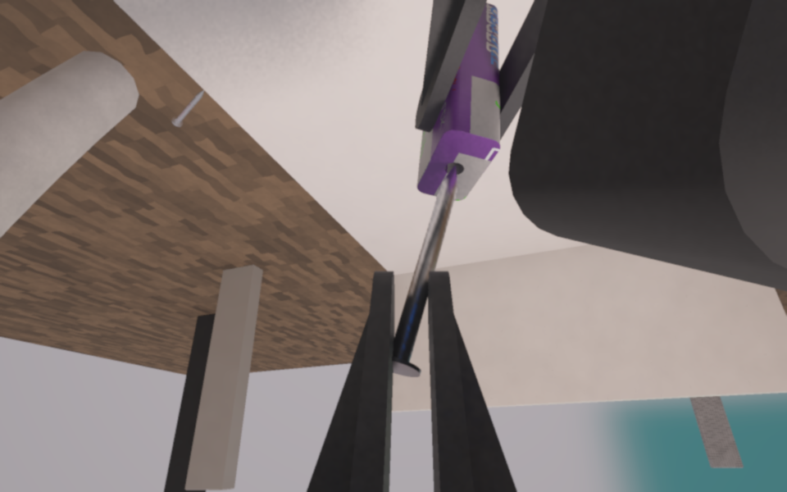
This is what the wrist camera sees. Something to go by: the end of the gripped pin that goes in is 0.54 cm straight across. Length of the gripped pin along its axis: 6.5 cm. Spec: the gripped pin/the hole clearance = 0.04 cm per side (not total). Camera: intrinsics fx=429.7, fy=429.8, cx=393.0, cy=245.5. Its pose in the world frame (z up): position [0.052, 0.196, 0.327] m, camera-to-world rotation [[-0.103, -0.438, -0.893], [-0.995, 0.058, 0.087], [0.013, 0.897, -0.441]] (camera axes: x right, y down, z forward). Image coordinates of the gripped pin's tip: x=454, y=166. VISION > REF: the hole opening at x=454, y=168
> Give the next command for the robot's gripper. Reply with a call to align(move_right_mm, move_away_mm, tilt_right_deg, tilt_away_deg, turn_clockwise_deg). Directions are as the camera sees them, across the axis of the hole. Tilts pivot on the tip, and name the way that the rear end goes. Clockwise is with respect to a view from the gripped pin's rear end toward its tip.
align(-0.1, 3.3, 10, 1, 0)

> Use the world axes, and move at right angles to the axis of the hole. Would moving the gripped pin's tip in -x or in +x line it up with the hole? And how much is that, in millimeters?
-x, 3.3 mm

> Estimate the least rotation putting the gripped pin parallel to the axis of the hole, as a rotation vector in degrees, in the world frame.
[10, -1, -1]

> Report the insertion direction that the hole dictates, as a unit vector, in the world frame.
[-0.06, -0.12, -0.99]
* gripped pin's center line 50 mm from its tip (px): x=413, y=310
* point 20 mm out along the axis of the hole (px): x=451, y=220
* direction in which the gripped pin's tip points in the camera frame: [0.28, -0.84, 0.47]
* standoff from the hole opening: 1.9 mm
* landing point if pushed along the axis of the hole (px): x=455, y=162
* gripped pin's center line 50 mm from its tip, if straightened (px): x=447, y=317
